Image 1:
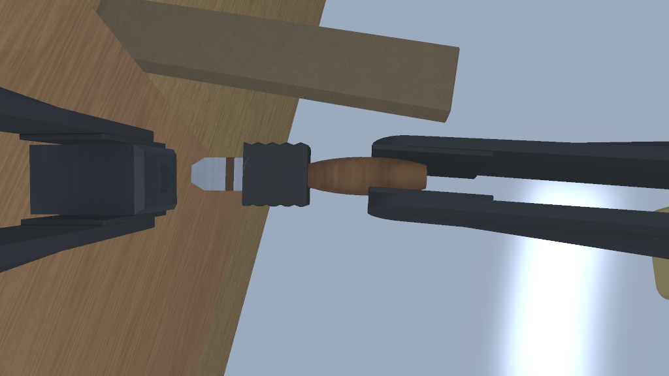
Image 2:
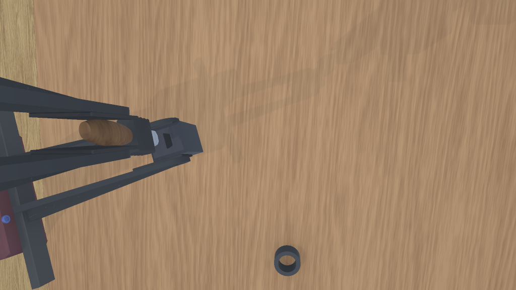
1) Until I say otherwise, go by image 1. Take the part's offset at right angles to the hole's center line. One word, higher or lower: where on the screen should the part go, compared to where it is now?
lower

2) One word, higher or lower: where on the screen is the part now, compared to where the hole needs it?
higher

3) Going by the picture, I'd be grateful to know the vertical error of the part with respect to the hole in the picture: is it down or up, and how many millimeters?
Up, 1.2 mm

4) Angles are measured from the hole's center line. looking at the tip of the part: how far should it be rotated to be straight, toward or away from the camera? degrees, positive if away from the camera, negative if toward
+2°

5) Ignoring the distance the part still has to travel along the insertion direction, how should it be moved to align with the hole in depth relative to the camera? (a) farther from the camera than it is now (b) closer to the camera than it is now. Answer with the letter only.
a

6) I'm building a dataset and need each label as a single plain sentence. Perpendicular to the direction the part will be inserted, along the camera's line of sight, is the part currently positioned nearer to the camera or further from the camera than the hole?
It is positioned nearer to the camera.
